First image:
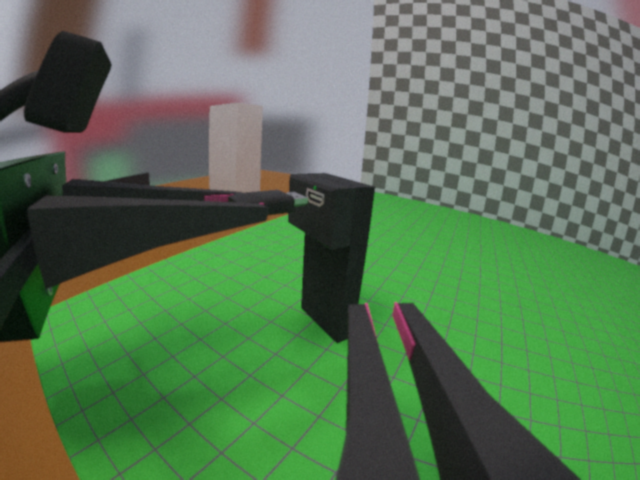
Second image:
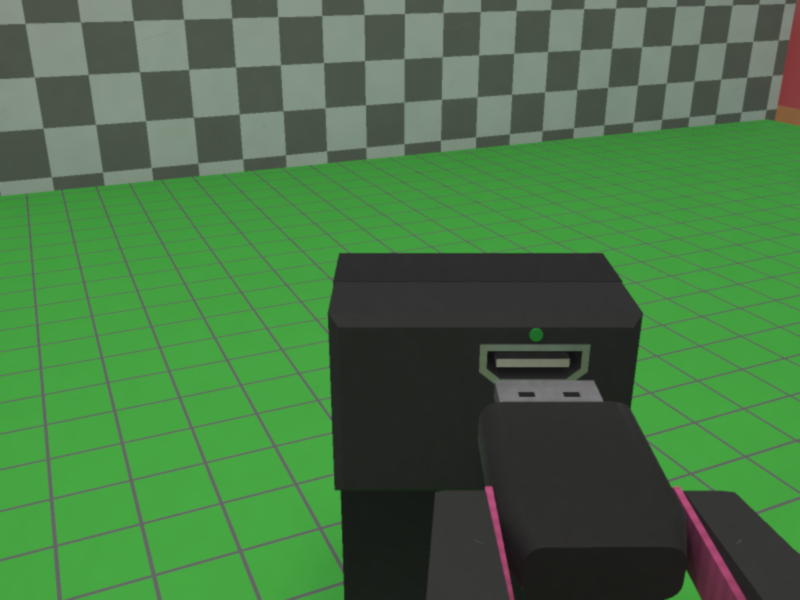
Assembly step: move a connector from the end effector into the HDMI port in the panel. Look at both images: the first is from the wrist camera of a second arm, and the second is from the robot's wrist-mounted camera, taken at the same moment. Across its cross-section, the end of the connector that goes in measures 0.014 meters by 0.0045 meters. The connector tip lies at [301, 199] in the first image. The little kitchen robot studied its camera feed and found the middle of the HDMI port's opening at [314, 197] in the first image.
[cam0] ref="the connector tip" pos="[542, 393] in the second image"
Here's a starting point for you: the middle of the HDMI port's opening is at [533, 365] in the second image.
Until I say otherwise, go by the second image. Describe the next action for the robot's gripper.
It's lined up and straight, so slide it straight in.
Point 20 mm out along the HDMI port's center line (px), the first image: [281, 200]
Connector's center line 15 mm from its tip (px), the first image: [274, 201]
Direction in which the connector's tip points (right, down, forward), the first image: [0.83, -0.16, 0.54]
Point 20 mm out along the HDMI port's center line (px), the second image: [557, 436]
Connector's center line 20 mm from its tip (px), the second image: [570, 476]
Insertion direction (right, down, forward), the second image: [0.00, -0.39, 0.92]
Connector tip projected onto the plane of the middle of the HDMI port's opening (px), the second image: [533, 366]
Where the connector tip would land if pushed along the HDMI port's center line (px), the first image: [314, 197]

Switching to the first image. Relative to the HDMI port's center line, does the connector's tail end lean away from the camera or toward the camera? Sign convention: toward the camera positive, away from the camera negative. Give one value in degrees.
0.2

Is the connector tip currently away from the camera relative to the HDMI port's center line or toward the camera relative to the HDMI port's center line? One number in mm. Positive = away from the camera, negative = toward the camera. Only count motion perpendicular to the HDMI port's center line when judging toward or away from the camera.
0.0
